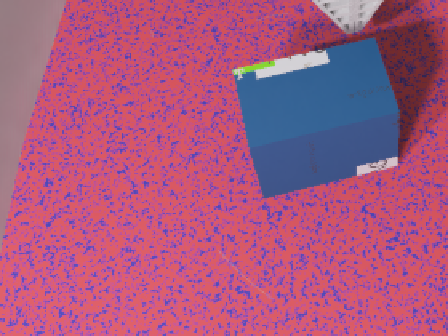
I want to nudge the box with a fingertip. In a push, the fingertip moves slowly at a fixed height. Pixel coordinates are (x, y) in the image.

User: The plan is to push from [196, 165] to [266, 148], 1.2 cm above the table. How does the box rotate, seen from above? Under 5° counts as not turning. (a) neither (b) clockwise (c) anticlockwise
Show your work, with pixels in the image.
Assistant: In the image, it goes mostly right.
The center of mass is at [318, 119]. Projected to the push's height, it's at [320, 136].
The push's line passes through the center of mass.
Pushing right, through the center of mass, slides it with almost no turn.
Answer: a
